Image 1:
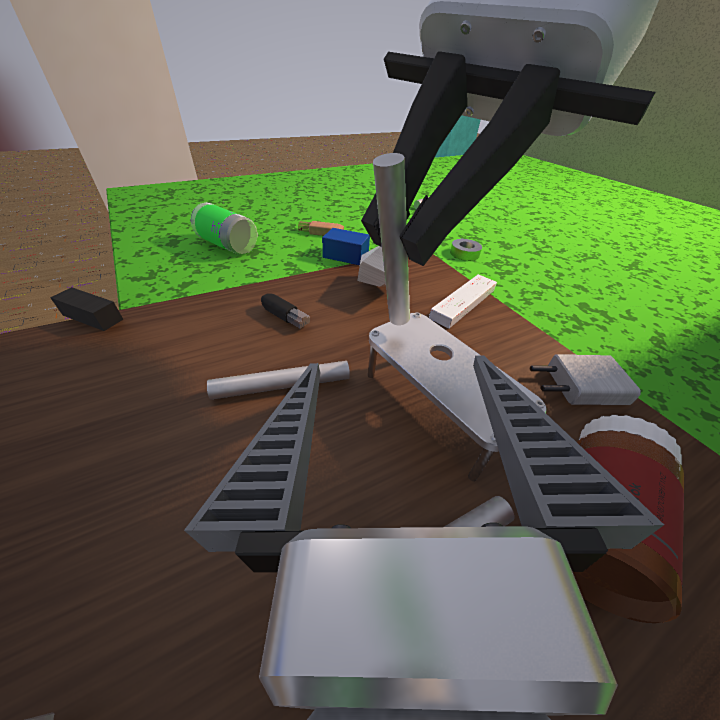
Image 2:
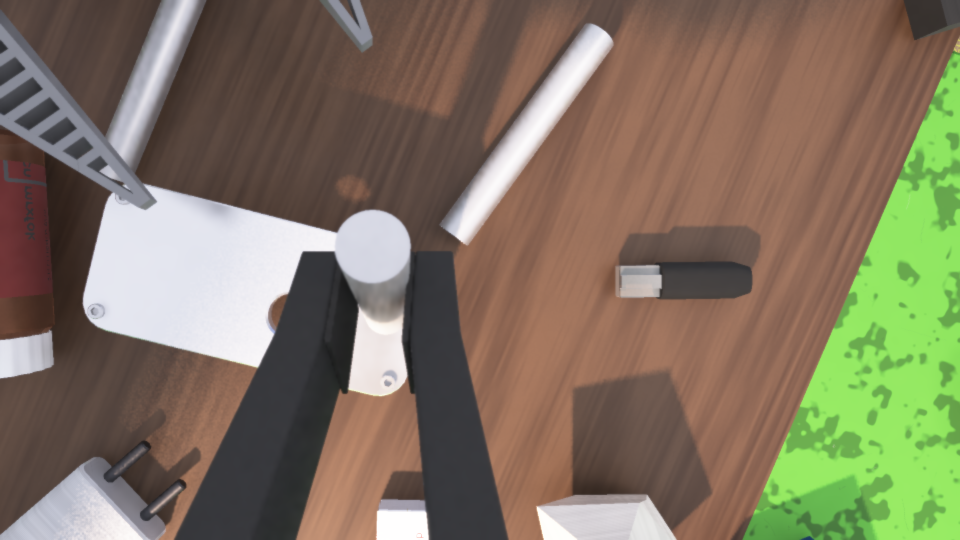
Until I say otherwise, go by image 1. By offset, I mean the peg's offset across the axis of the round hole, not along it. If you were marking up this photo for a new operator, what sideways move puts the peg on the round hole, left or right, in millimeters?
Right, 29.6 mm

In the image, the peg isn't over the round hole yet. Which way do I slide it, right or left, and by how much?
Right, 29.6 mm

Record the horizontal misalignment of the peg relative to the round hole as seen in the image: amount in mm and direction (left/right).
29.6 mm left

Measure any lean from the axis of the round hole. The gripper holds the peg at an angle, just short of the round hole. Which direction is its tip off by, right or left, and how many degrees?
Right, 9 degrees

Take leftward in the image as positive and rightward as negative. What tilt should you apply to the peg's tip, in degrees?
9°

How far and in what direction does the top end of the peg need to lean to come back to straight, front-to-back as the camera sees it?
11° away from the camera

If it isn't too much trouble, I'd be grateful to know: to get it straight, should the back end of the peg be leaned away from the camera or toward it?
Away

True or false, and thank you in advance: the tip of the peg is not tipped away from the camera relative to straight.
False

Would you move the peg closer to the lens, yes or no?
Yes
